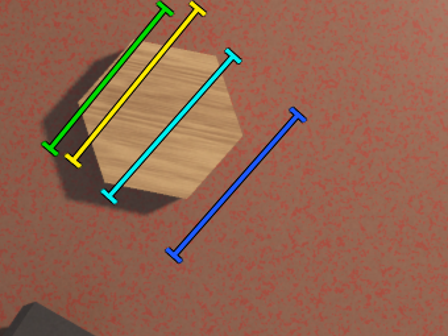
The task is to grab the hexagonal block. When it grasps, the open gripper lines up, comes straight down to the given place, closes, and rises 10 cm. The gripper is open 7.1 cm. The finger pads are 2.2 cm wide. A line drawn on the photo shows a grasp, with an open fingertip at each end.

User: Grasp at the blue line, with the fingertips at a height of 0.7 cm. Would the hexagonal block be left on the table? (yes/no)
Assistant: yes
